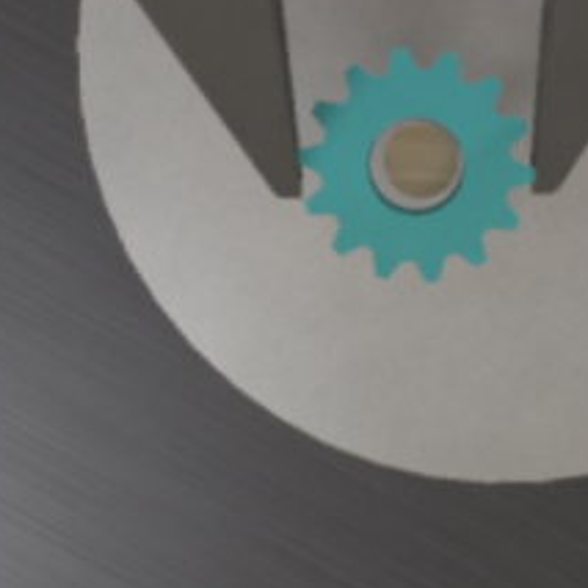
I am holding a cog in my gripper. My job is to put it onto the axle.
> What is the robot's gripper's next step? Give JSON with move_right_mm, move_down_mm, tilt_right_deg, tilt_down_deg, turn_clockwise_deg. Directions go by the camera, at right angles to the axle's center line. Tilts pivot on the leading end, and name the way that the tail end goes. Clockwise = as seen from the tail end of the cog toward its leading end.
{"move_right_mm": 0.6, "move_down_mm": -0.1, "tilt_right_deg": 0, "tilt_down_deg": 0, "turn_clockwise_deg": 0}
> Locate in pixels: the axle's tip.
(421, 161)
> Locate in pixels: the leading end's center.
(416, 162)
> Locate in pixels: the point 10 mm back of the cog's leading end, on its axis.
(416, 166)
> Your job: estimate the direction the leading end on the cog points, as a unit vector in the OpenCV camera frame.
[0.00, -0.09, 1.00]
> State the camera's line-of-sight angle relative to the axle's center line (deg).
2°
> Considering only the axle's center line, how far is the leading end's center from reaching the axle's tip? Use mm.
Hard to tell when looking along the axis: roughly 0 to 15 mm. A look from the side would help.
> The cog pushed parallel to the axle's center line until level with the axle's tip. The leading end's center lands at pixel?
(416, 162)
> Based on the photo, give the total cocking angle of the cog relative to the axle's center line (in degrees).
0°
